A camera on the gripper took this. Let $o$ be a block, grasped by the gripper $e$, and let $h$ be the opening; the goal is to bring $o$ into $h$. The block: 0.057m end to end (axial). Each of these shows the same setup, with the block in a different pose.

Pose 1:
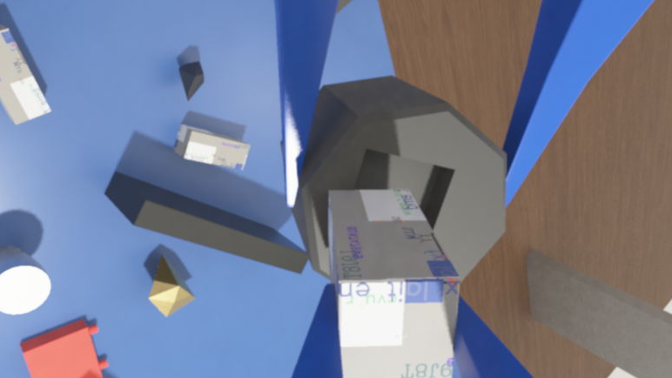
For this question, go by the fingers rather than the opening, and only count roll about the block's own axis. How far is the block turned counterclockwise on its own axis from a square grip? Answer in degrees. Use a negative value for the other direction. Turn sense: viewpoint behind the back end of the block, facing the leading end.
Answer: 0

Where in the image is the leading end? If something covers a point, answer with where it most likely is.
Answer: (367, 226)

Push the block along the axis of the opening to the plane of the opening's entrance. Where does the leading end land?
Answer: (363, 220)

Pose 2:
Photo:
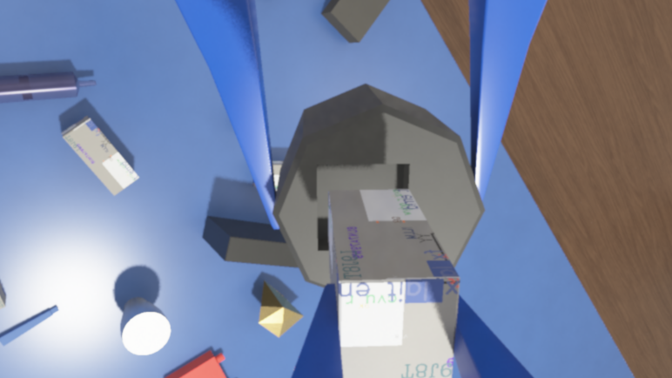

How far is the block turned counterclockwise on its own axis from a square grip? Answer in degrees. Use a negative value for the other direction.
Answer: 0

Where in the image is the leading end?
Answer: (367, 226)

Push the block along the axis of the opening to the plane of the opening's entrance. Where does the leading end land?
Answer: (362, 208)
